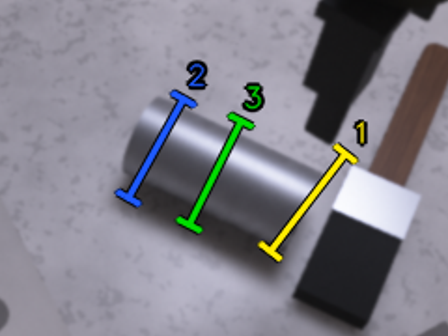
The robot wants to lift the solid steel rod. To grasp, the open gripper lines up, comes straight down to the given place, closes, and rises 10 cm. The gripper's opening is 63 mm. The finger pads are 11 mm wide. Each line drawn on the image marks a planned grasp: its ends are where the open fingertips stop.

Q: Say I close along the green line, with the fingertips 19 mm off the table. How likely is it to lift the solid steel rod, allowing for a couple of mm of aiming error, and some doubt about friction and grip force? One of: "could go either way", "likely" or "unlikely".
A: likely
